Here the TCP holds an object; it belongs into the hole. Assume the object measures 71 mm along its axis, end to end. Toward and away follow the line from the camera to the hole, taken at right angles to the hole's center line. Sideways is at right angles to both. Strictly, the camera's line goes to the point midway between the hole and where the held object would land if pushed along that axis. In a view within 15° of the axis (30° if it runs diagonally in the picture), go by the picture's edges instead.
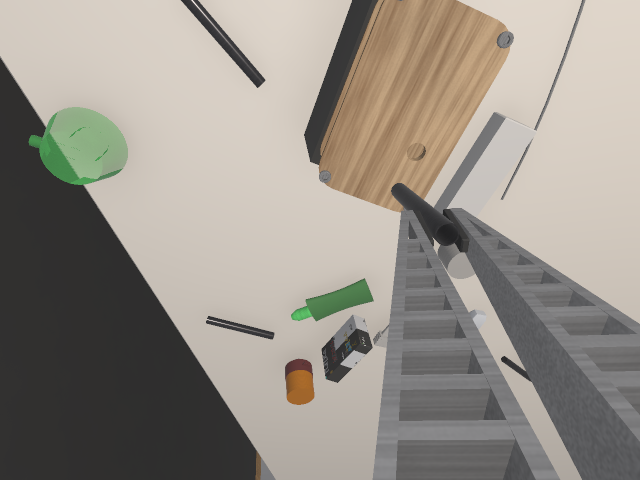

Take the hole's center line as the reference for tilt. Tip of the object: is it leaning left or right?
Left.

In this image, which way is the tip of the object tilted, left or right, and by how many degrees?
Left, 8 degrees

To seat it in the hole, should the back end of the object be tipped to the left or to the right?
left

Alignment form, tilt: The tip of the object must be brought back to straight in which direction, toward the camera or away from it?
The tip must be brought back 10° toward the camera.

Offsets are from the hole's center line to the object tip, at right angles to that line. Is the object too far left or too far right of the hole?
left

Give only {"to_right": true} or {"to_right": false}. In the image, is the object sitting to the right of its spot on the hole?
{"to_right": false}

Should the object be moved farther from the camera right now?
No

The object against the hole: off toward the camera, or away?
away

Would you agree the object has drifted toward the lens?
No
